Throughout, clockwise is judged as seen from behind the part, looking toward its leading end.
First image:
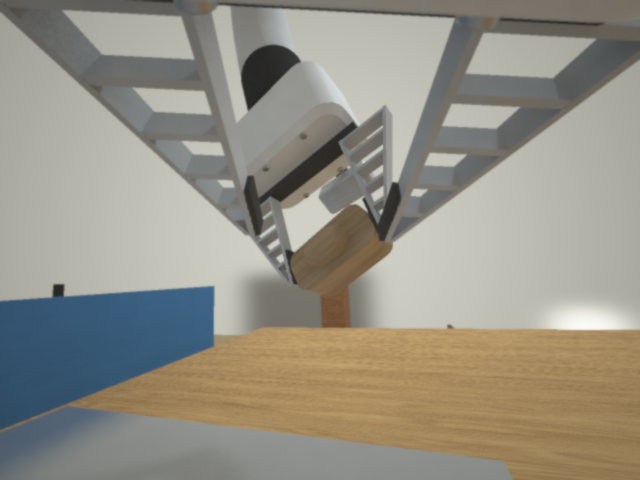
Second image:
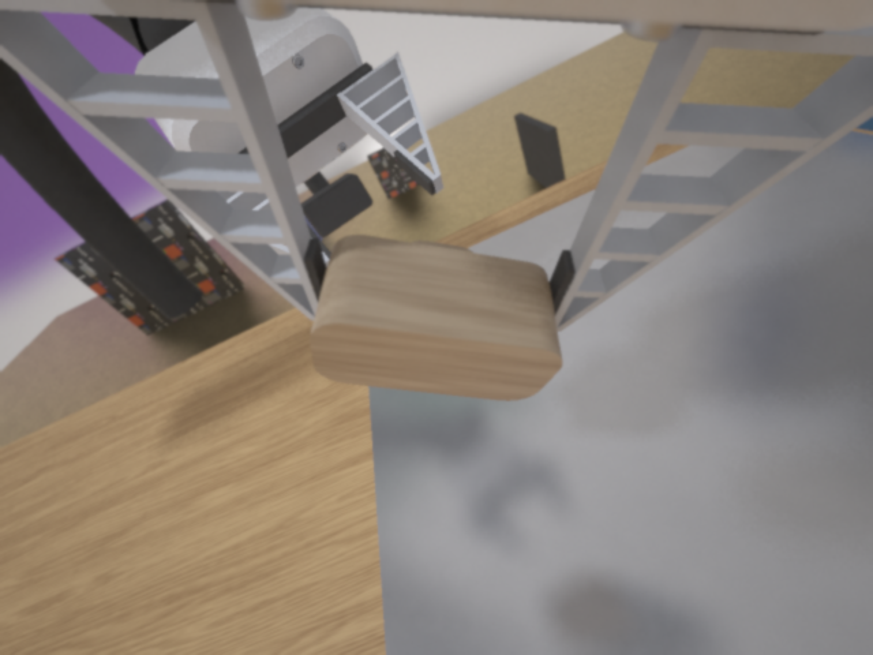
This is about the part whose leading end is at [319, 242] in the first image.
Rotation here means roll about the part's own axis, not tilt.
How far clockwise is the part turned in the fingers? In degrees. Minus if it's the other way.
+8.9
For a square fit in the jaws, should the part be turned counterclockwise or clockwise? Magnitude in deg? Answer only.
Counterclockwise, 8.9°
